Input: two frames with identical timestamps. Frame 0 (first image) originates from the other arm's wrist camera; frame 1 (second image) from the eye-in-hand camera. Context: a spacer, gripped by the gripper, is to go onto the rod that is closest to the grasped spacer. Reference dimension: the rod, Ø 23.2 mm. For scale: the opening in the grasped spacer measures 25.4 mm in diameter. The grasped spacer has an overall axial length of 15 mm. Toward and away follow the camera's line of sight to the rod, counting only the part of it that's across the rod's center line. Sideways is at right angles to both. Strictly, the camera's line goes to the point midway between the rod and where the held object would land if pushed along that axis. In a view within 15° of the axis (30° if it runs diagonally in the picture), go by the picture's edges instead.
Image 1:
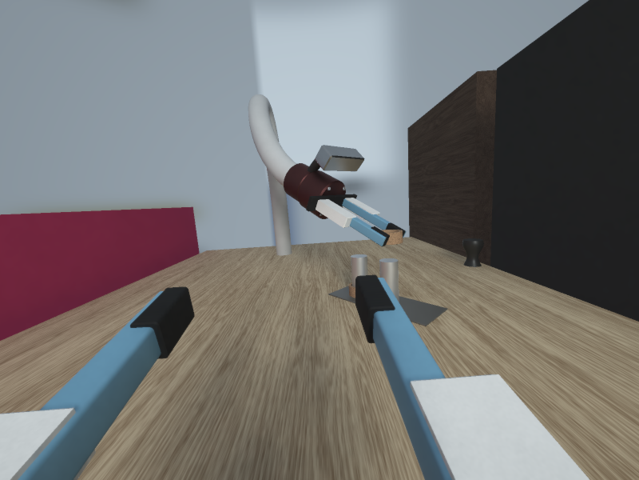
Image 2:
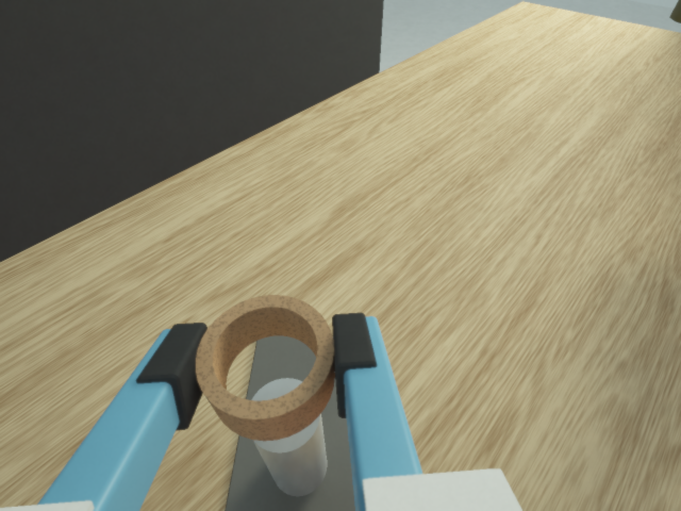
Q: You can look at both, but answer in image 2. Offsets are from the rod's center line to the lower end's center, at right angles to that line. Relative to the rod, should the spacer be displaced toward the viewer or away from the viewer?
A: Toward the viewer
